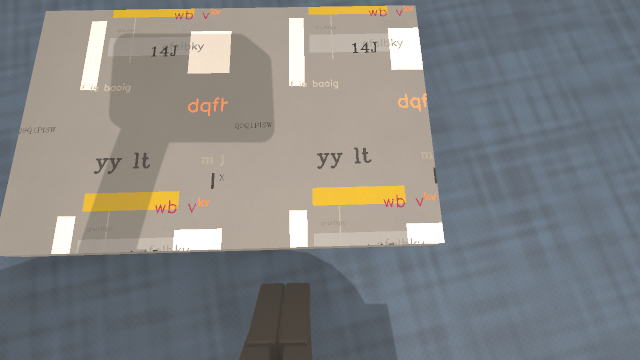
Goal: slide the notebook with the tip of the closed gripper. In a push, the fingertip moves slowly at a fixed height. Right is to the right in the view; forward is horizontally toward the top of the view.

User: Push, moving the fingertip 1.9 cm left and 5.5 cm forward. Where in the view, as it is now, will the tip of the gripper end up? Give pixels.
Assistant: (238, 152)

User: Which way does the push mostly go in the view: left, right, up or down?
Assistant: up

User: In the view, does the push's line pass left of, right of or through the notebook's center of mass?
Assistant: Through it

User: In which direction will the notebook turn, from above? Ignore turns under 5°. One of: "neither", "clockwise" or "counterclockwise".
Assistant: neither
